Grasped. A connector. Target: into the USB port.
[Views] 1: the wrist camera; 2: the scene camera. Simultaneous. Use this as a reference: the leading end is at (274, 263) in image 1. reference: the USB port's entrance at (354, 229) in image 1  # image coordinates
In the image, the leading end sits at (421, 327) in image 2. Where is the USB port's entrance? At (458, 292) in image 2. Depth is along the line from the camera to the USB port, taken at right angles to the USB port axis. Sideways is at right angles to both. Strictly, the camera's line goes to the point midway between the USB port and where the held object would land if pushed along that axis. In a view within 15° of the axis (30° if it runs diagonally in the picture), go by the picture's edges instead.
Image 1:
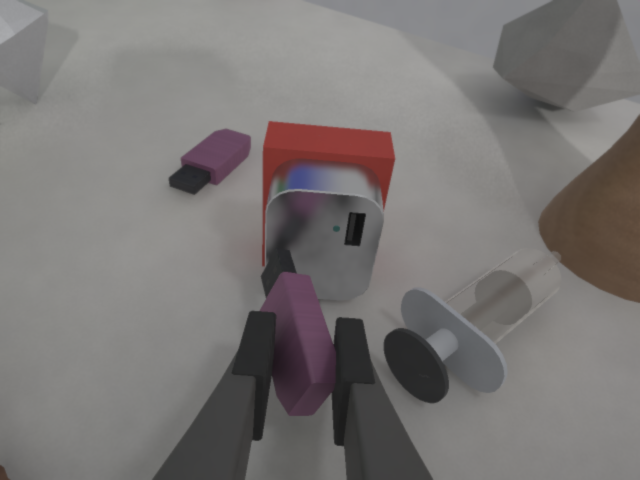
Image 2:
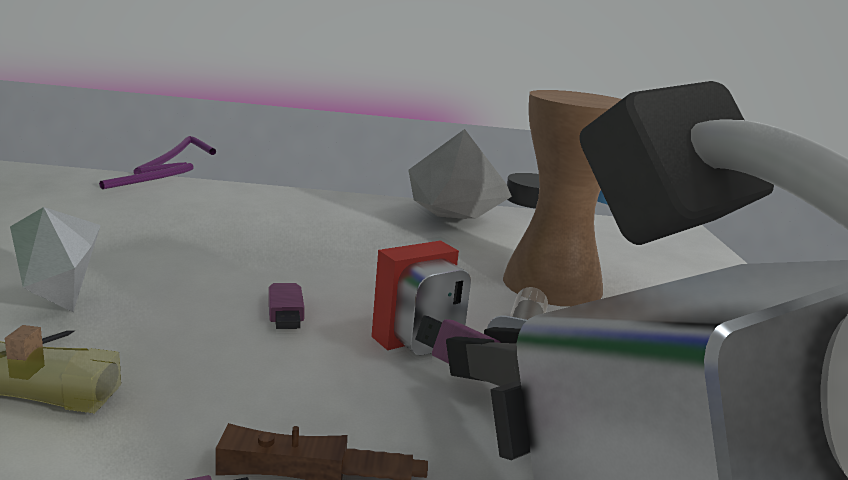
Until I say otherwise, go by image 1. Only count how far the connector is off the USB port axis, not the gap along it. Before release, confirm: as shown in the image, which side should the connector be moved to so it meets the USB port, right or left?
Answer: Right
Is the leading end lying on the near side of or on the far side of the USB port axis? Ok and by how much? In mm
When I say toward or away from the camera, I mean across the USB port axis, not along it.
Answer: Far side, 12 mm
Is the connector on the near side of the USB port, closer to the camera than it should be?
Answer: No
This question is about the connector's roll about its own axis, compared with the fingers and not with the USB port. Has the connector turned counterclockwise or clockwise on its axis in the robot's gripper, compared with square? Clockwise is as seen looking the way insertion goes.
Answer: Clockwise
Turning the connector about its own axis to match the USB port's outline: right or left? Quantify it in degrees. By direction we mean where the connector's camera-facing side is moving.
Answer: Left, 22°
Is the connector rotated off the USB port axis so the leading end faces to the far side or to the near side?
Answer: Near side
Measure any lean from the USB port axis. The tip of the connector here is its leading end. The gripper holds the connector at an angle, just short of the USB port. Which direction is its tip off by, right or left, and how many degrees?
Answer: Left, 17 degrees
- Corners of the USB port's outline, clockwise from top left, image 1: (349, 211), (366, 213), (360, 246), (343, 245)
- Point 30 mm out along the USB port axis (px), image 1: (358, 313)
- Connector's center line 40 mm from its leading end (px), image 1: (308, 385)
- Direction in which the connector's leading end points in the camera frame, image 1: [-0.27, -0.66, 0.70]
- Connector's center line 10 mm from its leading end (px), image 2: (438, 335)
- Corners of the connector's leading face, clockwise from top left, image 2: (423, 315), (428, 315), (419, 339), (414, 339)
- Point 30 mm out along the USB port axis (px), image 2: (498, 318)
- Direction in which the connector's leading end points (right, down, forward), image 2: [-0.78, -0.30, 0.55]
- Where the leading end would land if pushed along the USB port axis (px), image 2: (418, 325)
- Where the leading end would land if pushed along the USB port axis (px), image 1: (275, 256)
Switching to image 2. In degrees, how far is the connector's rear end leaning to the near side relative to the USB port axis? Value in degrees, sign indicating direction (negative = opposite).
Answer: -14
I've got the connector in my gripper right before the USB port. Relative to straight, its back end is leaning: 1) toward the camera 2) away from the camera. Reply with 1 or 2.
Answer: 2
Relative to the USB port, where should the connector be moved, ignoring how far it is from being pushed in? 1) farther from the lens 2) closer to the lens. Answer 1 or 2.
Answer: 1
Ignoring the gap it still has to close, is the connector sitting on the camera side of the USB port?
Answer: Yes
